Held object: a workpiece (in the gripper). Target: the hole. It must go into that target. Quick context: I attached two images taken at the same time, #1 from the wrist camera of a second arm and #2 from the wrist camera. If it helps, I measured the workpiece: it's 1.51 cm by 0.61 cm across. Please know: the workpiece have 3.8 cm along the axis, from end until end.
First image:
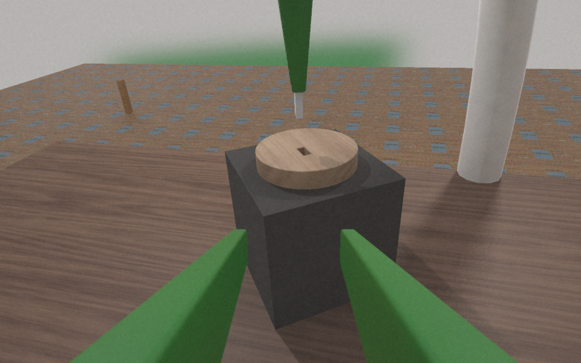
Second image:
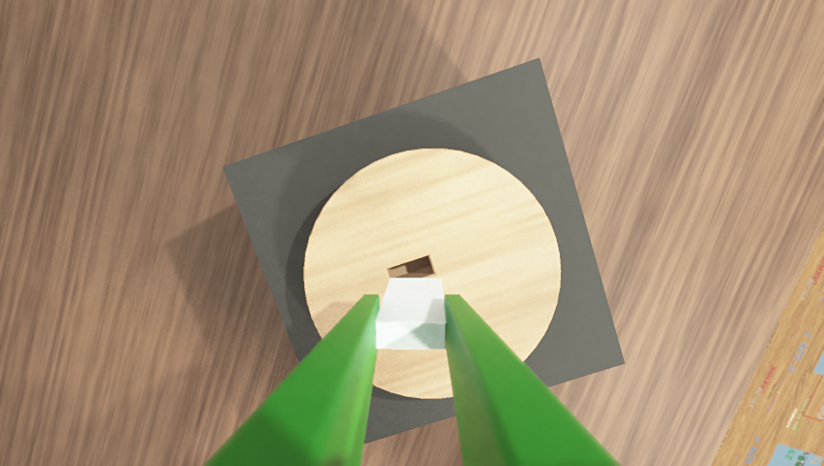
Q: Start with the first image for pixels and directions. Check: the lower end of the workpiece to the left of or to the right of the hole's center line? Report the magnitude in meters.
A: Left, 0.0033 m
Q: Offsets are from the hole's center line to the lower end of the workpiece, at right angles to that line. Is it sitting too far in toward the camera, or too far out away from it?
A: Too far out away from it
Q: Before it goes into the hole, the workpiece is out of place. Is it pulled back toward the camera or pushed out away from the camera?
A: Pushed out
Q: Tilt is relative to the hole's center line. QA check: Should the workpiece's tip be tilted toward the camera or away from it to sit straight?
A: The tip should be tilted 2° toward the camera.
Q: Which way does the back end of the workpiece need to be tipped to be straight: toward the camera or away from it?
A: The back end needs to be tipped away from the camera.
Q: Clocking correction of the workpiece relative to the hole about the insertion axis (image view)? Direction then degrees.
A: CCW 18 deg
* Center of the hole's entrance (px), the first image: (304, 151)
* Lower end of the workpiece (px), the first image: (298, 115)
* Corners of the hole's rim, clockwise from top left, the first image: (296, 148), (304, 147), (311, 153), (303, 155)
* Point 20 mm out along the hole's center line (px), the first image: (303, 130)
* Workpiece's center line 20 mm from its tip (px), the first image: (298, 93)
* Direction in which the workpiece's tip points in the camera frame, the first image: [0.04, 0.85, 0.52]
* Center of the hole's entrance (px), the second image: (410, 271)
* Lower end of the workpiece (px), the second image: (415, 288)
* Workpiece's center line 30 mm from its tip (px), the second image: (411, 322)
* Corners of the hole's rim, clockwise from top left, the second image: (386, 269), (428, 255), (434, 274), (392, 287)
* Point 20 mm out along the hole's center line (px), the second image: (410, 285)
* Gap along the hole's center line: 0.0340 m
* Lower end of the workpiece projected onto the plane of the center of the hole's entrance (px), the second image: (415, 263)
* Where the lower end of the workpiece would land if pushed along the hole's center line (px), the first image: (300, 150)
